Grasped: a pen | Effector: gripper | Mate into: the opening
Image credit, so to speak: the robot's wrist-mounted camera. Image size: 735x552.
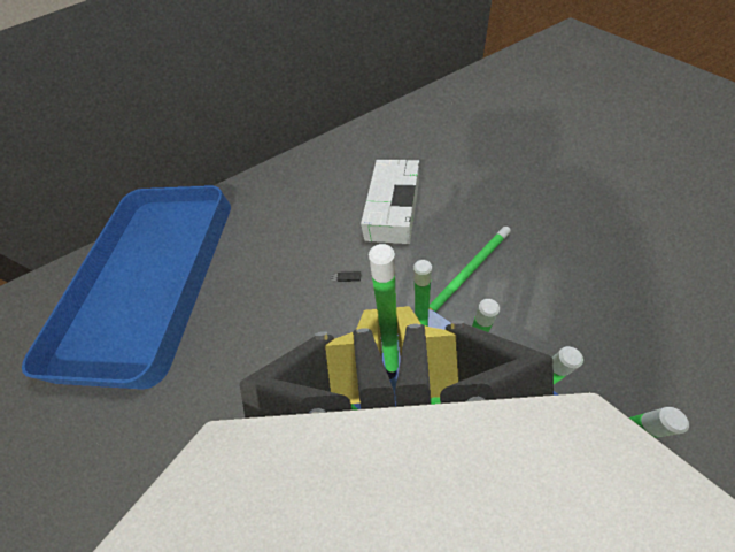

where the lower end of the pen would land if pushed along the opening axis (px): (392, 372)
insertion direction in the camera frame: [0.13, 0.51, 0.85]
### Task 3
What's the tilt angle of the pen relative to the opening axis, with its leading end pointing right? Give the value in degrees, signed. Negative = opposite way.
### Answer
-3
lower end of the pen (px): (392, 372)
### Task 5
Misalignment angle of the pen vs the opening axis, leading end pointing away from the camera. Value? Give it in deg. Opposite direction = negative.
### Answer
-1
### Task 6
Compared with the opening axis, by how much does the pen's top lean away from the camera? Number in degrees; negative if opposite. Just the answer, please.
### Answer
+1
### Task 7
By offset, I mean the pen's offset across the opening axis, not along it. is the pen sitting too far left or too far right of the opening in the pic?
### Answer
too far right
